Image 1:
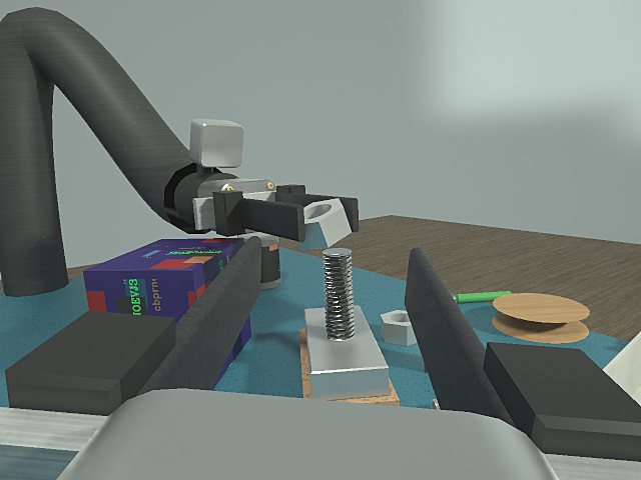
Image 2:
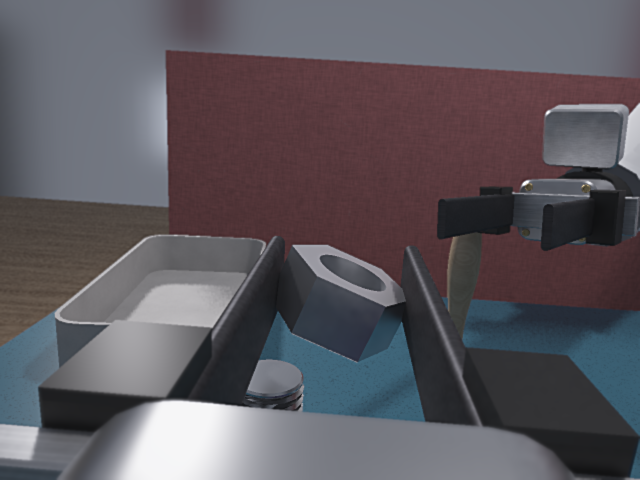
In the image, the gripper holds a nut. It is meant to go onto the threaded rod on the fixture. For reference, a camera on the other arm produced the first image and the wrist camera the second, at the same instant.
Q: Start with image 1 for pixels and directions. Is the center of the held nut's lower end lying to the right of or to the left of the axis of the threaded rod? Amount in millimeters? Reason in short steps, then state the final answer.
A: Lower end at [324, 236], threaded rod at [337, 250]
Gap along the axis ≈ 13.1 mm
Pushed straight on, it lands at [325, 256]
Its miss has a component of 11.6 px to the left
Scale that way ≈ 1.57 px/mm
Offset = 11.6 / 1.57 = 7.4 mm
Answer: 7.4 mm left
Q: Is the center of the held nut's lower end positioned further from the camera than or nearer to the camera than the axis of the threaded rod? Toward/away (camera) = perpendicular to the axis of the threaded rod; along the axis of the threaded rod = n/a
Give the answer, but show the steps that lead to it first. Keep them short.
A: Image 1: lower end at [324, 236], threaded rod at [337, 250]
Image 2: lower end at [328, 323], threaded rod at [269, 375]
Let g be the gap along the axis, d the offset away from image 1's camera, and s the offset to the right in image 1
s ≈ -7.3 mm
In image 1 it looks 9.3 mm out along the axis: 0.98 g + 0.22 d = 9.3
In image 2 it looks 16.4 mm across the axis (right is positive): -0.7 d - 0.71 s = 16.4
Solving: g = 13.1 mm, d = -16.0 mm
Answer: nearer
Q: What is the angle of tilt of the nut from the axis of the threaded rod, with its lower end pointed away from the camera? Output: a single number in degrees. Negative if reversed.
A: 13
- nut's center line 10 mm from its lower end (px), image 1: [319, 221]
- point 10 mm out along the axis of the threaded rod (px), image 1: [336, 235]
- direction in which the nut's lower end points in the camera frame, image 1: [0.32, 0.87, 0.38]
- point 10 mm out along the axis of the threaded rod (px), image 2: [270, 342]
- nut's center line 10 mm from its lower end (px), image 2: [342, 293]
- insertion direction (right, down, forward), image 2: [-0.06, 0.97, 0.25]
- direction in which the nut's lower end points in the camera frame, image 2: [-0.40, 0.88, 0.24]
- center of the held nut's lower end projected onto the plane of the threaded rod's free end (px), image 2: [325, 365]
